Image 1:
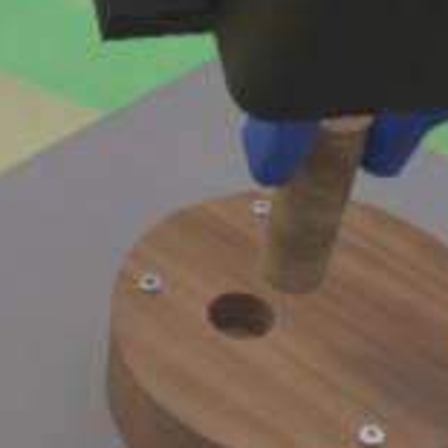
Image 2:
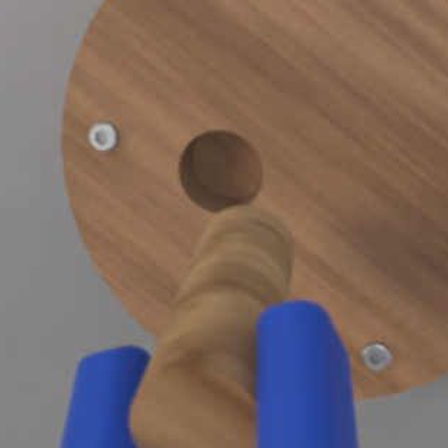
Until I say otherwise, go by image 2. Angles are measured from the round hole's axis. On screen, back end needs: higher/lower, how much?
Higher, 6°
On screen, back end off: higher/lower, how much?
Lower, 6°
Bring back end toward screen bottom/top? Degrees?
Toward screen top, 6°
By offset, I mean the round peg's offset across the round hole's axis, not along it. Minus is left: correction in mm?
-7.8 mm
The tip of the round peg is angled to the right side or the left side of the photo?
It is angled to the left side.
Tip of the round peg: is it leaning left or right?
Left.
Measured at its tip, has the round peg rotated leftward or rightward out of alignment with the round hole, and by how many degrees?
Leftward, 2°
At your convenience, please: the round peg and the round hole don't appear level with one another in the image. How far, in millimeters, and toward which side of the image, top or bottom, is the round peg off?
Toward the bottom, 6.4 mm
